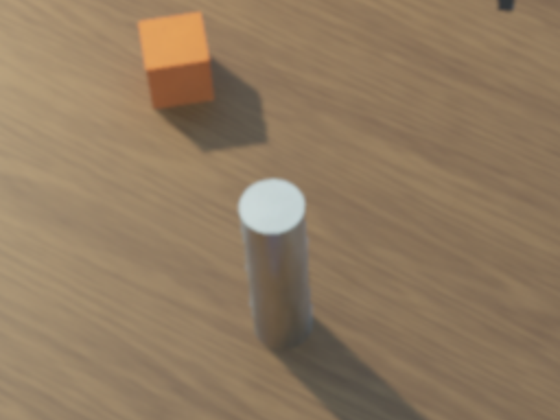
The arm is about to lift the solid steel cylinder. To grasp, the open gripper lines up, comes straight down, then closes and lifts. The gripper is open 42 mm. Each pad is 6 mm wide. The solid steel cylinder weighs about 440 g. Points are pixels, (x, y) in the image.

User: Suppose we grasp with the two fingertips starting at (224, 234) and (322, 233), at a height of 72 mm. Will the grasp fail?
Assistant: No.
